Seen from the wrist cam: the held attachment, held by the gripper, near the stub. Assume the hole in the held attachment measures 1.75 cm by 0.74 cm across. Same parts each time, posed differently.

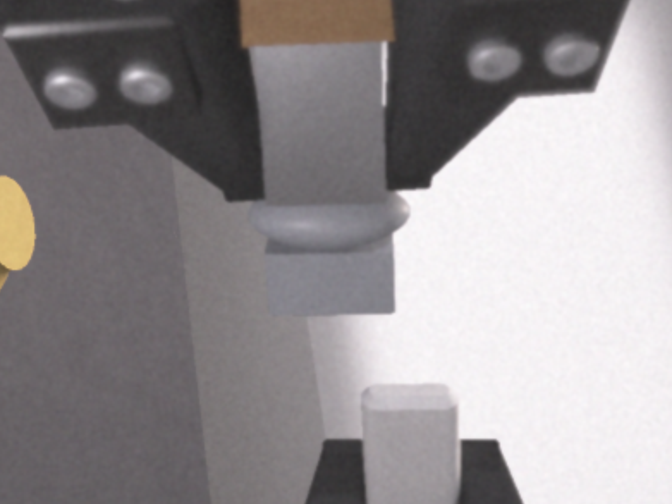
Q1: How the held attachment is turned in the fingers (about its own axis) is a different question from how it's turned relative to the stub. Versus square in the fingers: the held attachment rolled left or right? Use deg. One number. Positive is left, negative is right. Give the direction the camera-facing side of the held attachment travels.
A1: 3.4
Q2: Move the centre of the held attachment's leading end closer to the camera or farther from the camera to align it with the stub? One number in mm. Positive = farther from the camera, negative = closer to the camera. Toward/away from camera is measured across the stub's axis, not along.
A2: -10
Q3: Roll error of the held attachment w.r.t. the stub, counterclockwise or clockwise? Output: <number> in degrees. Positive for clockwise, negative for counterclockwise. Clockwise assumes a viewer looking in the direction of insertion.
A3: -1.2
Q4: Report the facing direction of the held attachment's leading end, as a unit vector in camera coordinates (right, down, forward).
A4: [0.05, 0.95, 0.30]

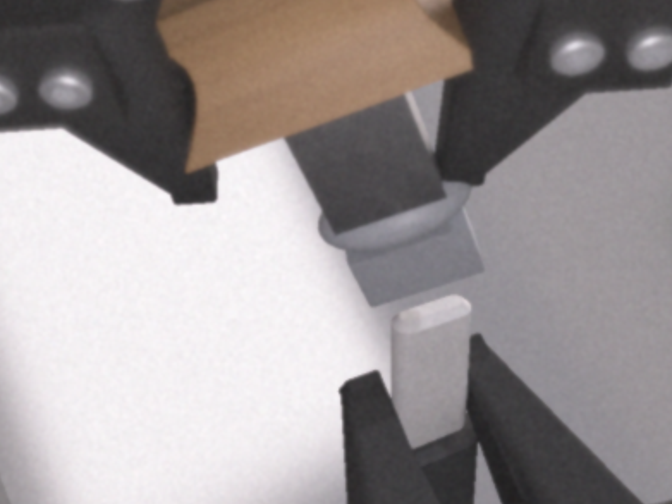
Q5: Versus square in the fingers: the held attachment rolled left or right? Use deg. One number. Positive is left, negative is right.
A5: -1.4
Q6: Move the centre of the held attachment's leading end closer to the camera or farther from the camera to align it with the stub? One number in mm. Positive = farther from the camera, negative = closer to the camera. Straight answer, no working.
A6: 1
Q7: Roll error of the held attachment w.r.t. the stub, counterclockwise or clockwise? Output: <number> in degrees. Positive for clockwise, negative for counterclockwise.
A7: 24.0
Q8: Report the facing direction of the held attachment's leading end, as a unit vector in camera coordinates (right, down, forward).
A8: [0.38, 0.76, 0.53]

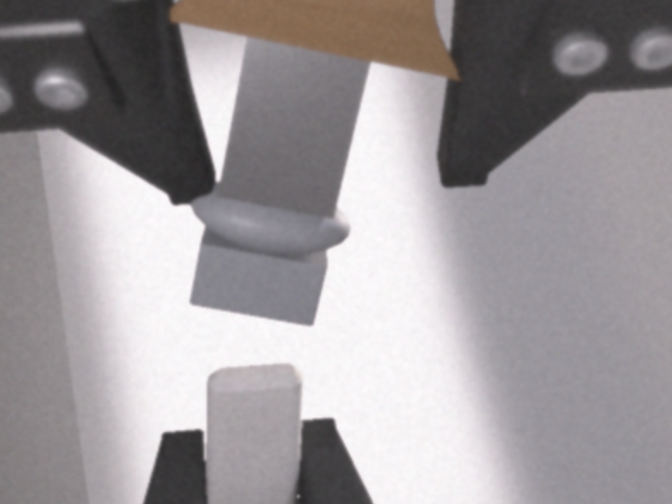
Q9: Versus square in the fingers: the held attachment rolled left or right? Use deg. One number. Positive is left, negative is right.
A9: -0.6
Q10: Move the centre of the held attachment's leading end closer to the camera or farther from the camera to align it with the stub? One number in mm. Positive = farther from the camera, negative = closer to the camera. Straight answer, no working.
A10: -8
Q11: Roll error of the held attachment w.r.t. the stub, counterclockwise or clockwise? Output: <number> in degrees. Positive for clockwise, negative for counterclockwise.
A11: 10.3
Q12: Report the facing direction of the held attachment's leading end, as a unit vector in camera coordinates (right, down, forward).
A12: [-0.21, 0.94, 0.28]

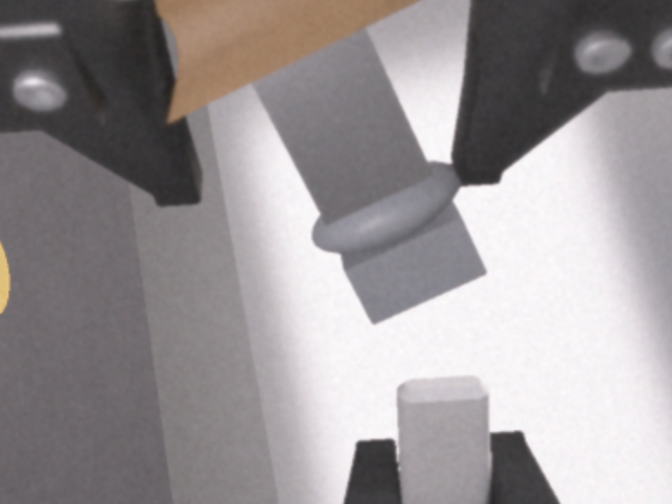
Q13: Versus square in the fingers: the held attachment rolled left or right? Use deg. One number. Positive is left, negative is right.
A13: -2.3
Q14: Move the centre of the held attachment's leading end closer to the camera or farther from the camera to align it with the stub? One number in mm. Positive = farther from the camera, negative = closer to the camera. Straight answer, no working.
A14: -3
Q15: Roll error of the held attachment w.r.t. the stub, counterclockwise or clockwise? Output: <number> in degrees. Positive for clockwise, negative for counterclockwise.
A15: -2.4
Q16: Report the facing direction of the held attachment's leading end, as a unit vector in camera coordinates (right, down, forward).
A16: [0.44, 0.86, 0.27]

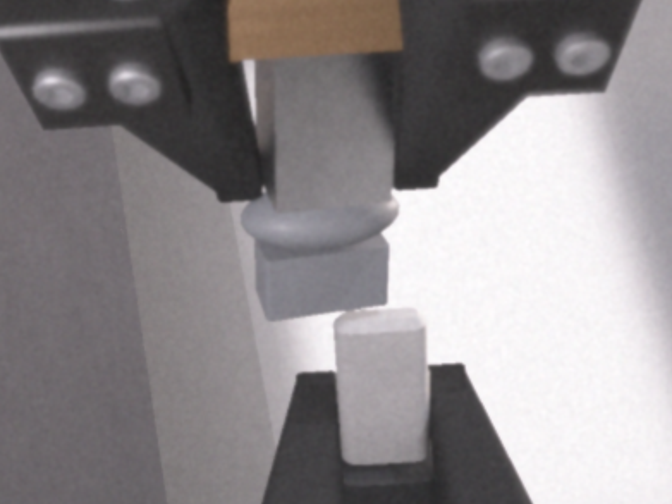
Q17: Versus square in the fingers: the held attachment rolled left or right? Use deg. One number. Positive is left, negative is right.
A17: -13.7
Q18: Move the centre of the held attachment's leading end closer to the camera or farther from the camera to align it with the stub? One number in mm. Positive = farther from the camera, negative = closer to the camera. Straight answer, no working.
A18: -2
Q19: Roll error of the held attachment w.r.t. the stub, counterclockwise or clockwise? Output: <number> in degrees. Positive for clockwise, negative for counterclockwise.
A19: -13.7
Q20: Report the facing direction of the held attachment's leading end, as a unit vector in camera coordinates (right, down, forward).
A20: [0.00, 0.94, 0.34]

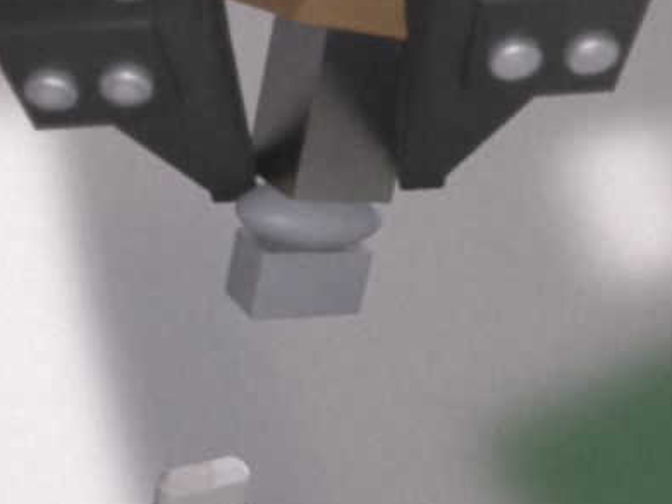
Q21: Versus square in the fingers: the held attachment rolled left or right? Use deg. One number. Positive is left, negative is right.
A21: -30.3
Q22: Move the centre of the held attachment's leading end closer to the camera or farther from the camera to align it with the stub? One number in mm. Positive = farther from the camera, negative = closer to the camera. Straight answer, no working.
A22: -9
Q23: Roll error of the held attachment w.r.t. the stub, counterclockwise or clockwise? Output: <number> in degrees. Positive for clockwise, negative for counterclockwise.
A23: 3.4
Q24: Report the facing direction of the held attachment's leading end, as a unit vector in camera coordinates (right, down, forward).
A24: [-0.20, 0.96, 0.19]

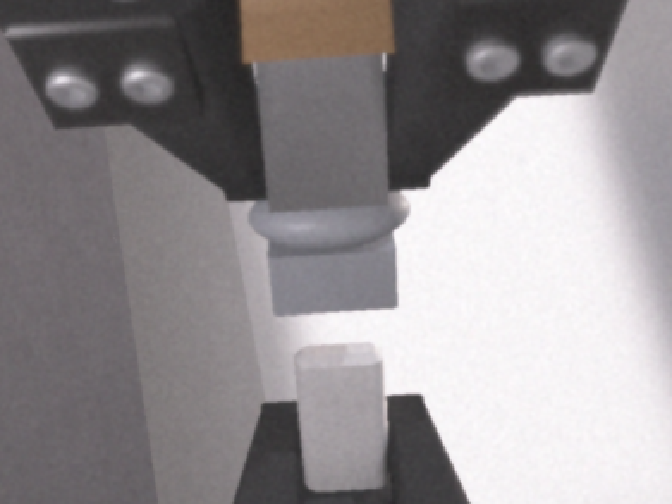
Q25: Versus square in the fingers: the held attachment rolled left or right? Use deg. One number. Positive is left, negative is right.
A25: 0.0
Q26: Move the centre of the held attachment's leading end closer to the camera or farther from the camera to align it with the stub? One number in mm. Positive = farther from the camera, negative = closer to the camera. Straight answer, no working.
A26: 0
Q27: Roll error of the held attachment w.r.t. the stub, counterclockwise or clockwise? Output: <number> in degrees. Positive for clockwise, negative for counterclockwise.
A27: 0.0
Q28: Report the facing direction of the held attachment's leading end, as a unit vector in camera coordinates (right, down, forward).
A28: [0.07, 0.93, 0.36]
